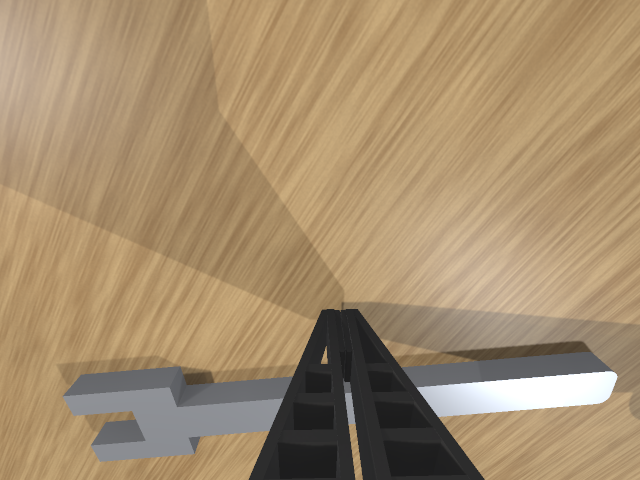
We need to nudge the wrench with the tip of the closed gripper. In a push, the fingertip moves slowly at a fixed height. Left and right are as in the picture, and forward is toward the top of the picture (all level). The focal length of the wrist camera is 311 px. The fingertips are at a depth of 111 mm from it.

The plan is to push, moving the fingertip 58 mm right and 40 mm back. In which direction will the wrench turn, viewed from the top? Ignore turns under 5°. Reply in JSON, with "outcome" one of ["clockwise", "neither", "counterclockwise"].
{"outcome": "clockwise"}

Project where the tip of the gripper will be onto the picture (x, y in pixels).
(477, 401)

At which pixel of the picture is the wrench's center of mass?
(320, 400)

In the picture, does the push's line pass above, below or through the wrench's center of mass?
Above it
